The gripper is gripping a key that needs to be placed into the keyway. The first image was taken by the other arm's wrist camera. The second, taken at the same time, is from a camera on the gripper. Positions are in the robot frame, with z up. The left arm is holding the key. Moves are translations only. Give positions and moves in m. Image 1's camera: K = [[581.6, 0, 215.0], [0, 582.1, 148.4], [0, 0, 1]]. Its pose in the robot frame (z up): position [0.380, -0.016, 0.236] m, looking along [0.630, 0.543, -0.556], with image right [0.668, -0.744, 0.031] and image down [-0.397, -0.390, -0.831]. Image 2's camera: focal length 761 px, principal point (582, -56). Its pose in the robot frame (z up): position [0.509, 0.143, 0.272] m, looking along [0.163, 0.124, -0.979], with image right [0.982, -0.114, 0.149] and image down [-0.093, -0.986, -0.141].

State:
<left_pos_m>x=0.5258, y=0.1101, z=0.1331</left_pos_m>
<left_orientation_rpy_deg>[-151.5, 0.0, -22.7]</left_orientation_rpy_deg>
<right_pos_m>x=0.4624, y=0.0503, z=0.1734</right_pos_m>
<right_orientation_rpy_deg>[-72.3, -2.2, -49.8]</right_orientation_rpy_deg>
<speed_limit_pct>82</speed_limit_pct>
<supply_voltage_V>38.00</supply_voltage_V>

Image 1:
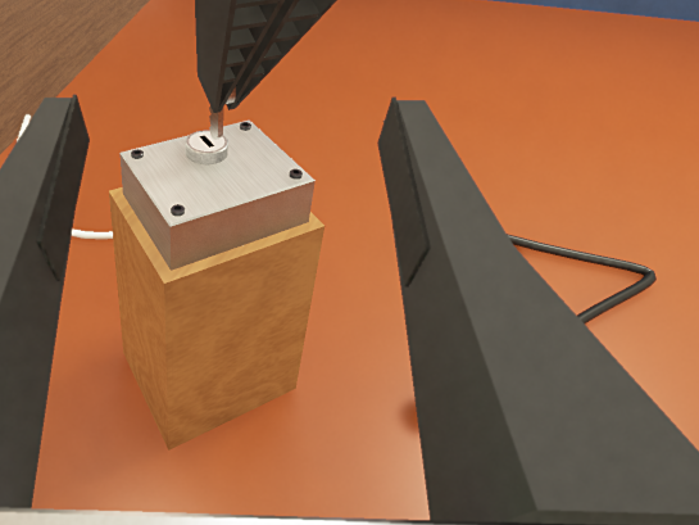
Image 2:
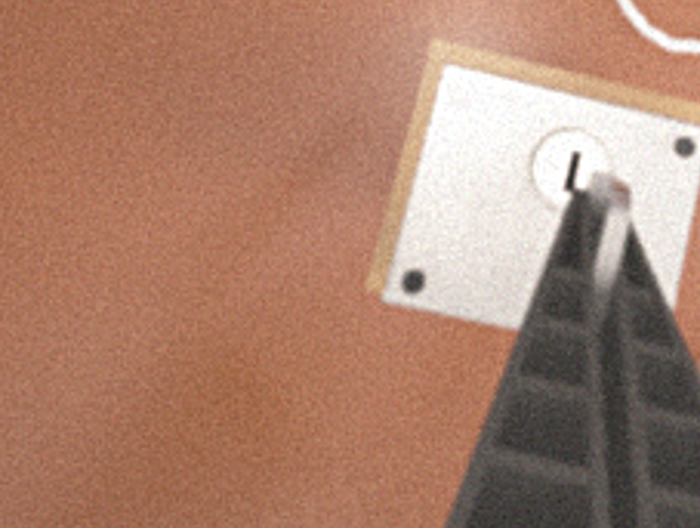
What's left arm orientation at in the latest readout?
[-151.5, 0.0, -22.7]
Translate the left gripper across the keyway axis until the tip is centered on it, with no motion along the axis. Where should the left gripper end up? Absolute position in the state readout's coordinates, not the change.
x=0.5284, y=0.1168, z=0.1331
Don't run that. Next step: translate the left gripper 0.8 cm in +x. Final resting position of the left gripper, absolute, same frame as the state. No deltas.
x=0.5338, y=0.1101, z=0.1331
